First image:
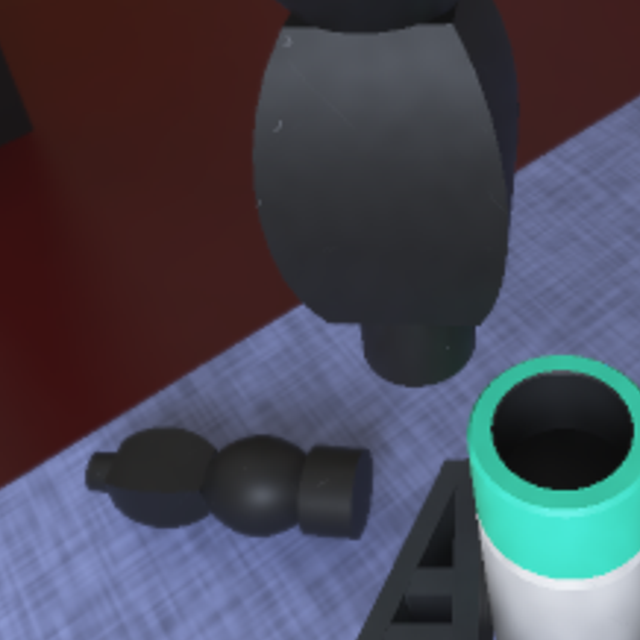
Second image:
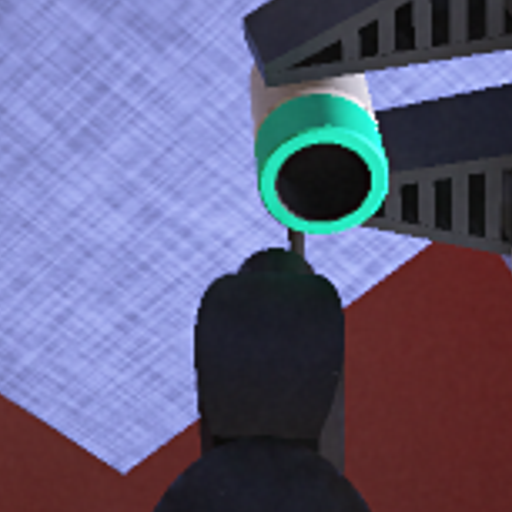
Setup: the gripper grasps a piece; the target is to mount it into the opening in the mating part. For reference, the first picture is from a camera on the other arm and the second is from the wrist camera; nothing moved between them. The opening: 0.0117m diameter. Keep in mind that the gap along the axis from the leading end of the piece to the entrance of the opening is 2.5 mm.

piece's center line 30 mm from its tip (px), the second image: [269, 445]
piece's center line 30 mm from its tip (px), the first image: [385, 55]
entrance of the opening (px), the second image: [323, 183]

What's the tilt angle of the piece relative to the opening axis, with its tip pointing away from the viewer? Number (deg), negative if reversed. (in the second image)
1
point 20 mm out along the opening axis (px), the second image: [339, 282]
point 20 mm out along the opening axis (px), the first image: [548, 250]
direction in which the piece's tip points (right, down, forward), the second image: [0.14, -0.52, 0.84]
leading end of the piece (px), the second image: [276, 278]
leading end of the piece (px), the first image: [420, 347]
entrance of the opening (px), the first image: [561, 427]
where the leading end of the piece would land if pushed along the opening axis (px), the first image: [423, 366]
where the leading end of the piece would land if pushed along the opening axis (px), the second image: [275, 266]

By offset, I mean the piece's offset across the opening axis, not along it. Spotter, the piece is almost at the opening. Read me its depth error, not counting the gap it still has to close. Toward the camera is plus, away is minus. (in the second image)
-12 mm

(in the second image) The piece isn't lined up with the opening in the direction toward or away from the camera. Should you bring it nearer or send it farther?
Nearer

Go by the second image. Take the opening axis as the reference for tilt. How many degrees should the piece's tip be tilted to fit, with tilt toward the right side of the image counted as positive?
-5°
